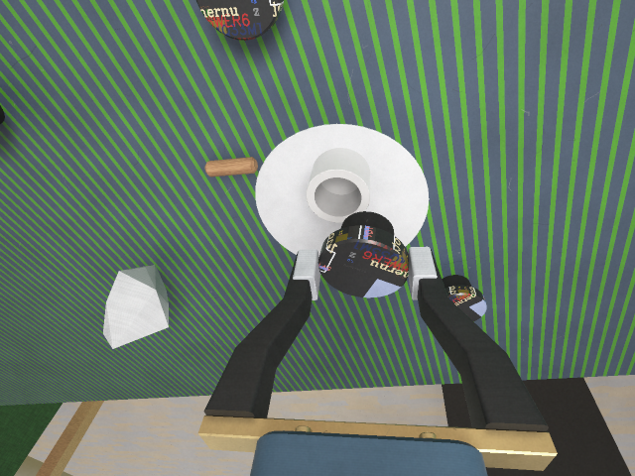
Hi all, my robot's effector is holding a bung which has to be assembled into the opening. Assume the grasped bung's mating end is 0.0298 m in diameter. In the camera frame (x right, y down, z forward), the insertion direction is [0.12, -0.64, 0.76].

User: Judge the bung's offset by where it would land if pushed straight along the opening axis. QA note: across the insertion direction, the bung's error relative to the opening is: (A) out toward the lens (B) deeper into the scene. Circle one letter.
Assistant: A
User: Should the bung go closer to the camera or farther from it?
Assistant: Farther
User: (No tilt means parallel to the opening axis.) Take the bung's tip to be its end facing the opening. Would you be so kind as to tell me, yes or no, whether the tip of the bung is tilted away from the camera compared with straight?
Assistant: No
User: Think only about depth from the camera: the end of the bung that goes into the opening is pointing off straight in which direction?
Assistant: Toward the camera
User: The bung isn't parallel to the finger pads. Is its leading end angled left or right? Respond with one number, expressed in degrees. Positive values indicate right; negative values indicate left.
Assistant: 6
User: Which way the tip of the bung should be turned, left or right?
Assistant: It should be turned to the left.
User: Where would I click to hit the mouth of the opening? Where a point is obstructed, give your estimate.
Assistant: [337, 197]
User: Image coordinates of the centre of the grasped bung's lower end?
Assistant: [367, 231]
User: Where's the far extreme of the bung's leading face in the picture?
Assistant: [365, 248]
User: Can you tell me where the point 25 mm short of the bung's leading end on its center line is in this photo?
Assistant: [362, 268]
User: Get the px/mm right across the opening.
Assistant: 1.6
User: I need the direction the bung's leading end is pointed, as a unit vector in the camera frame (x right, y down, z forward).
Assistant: [0.19, -0.69, 0.70]
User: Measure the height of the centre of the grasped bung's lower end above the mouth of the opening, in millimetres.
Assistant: 44.2 mm
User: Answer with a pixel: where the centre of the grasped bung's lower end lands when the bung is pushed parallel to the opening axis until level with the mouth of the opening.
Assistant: [367, 185]
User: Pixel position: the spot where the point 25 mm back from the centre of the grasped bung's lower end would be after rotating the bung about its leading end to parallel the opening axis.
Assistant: [366, 266]
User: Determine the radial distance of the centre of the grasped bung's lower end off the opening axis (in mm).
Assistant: 21.3 mm
